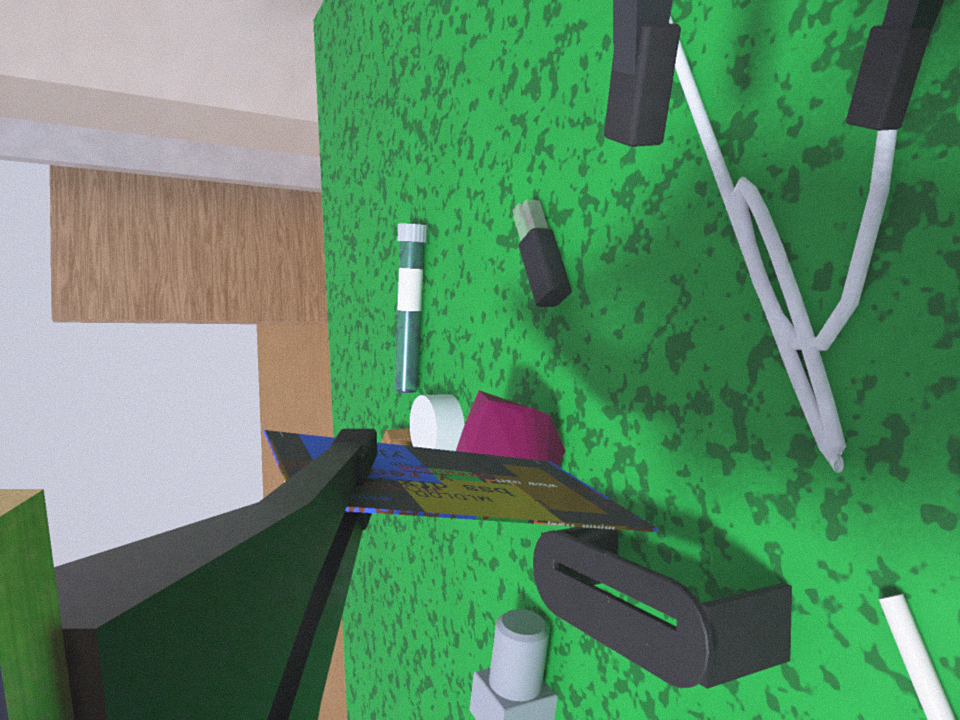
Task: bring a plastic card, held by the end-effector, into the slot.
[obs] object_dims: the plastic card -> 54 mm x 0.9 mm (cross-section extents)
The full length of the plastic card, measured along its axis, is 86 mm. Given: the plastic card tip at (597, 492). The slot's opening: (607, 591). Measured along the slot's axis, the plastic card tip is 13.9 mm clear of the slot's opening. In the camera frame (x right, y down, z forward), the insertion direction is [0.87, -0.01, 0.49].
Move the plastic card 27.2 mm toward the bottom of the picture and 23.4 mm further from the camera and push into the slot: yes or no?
No. Tilt the plastic card's rear end 10.6° toward the bottom of the picture, pivoting on its tip. Roll it 7.9° anticlockwise, as seen from its rear end. Then make that move, and guide it straight in.
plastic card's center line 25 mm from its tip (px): (517, 484)
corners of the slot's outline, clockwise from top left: (553, 560), (675, 619), (675, 630), (553, 568)
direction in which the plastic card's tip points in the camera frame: [0.90, 0.15, 0.41]
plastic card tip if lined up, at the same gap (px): (569, 599)
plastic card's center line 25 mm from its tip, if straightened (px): (519, 502)
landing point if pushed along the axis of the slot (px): (636, 487)
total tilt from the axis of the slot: 10.7°
